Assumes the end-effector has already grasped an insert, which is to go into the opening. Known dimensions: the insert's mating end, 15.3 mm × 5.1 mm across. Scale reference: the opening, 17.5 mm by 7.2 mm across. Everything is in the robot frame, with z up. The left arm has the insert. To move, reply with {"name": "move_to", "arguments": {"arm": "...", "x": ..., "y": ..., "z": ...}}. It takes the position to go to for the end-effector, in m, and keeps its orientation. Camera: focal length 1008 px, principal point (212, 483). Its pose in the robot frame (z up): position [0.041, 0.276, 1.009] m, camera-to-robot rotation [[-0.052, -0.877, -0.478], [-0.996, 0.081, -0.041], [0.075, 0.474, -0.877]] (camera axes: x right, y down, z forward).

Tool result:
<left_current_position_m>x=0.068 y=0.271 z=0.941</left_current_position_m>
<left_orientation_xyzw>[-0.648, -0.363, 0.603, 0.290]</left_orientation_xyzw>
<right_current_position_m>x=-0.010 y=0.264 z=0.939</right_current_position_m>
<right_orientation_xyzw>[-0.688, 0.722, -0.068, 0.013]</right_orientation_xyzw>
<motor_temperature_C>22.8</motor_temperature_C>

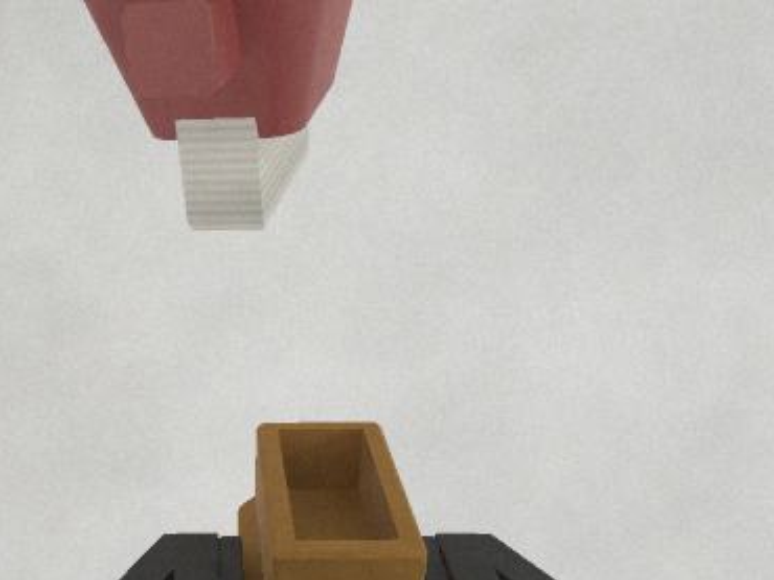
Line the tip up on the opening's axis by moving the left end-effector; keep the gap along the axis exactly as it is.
{"name": "move_to", "arguments": {"arm": "left", "x": 0.068, "y": 0.265, "z": 0.946}}
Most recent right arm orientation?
[-0.688, 0.722, -0.068, 0.013]
